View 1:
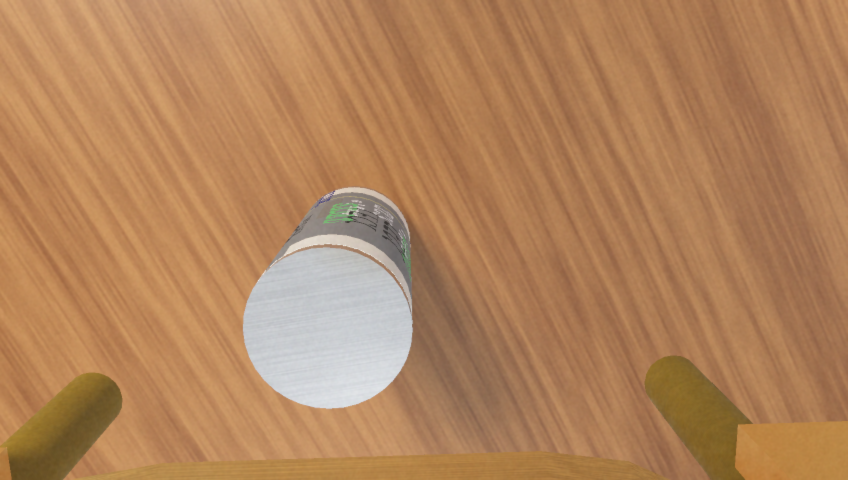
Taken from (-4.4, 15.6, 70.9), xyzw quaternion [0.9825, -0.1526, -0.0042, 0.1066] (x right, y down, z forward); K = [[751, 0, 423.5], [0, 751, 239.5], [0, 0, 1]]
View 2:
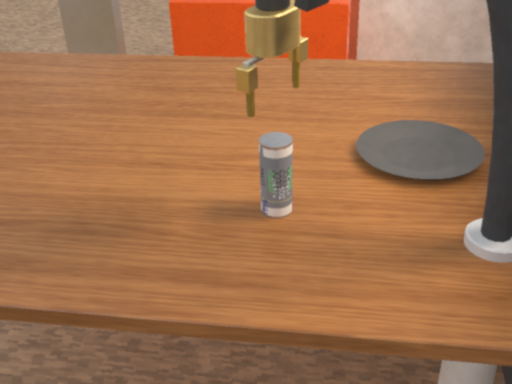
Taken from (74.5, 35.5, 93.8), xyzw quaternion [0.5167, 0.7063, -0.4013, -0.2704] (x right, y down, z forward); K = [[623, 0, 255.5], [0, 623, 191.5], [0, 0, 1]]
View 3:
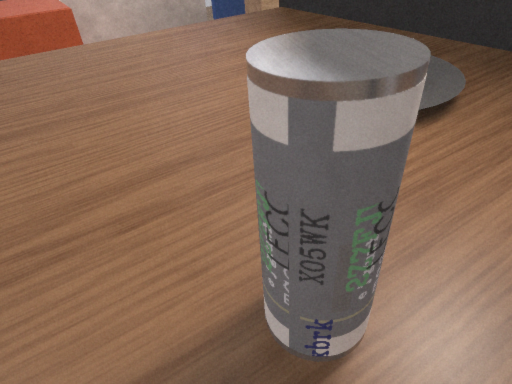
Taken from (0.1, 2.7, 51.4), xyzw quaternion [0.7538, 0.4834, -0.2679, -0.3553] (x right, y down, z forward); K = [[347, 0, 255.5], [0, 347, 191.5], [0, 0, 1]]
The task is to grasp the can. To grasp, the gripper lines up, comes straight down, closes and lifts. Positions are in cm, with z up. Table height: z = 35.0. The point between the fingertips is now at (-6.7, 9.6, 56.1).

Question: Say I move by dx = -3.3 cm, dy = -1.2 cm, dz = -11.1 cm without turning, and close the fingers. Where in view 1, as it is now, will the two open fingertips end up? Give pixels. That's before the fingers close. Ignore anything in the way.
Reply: (163, 323) and (467, 314)

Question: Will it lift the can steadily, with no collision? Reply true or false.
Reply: true

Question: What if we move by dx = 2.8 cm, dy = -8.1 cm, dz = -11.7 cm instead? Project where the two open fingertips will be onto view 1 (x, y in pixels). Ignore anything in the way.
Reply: (387, 435) and (670, 426)
